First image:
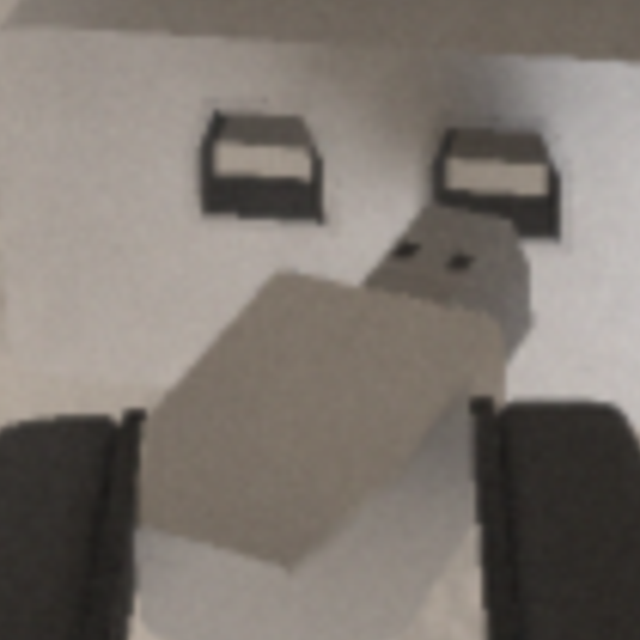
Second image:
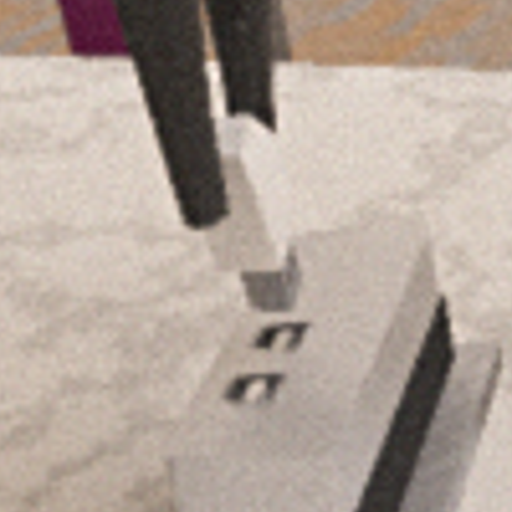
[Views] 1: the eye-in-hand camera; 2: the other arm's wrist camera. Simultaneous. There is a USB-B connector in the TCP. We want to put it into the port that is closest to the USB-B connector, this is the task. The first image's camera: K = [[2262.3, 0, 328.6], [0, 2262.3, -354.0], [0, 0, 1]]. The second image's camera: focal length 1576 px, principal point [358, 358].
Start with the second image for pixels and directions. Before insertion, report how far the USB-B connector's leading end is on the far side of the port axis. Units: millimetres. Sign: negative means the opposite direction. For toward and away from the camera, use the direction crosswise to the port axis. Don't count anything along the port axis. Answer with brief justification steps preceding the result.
The second image: tip at [276, 295], port at [280, 336]
The first image: tip at [472, 260], port at [494, 183]
Let g be the gap along the axis, d the offset away from the second image's camera, and s the offset to the right in the second image
s ≈ 0.7 mm
In the second image it looks 6.6 mm out along the axis: 0.88 g + 0.48 d = 6.6
In the first image it looks -0.3 mm across the axis (right is positive): 0.82 d + 0.57 s = -0.3
Solving: g = 8.0 mm, d = -0.9 mm
=> -0.9
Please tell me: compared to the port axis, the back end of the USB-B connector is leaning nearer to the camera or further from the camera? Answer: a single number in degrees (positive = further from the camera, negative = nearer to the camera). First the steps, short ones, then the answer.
If it were straight, the USB-B connector would be seen about 63° from end-on
It's seen about 48° from end-on
Its back end leans 63 - 48 = 15° nearer to the camera, so its tip points further from the camera
=> -15
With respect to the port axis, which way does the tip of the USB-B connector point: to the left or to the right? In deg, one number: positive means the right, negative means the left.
4
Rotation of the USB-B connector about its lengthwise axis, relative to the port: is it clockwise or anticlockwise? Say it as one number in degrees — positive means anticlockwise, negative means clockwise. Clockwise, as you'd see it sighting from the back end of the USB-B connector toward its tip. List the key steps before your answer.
Across its tip, its midline runs from [254, 296] to [298, 295]
Matched to the port, that would run from [255, 295] to [297, 295]
So it's rolled about 1° anticlockwise
=> 1
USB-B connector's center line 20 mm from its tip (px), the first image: [330, 449]
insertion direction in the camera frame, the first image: [0.19, -0.28, 0.94]
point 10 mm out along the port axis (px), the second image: [269, 283]
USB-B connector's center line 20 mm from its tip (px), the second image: [246, 202]
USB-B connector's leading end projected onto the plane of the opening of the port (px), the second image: [285, 338]
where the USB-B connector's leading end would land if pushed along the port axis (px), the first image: [487, 196]
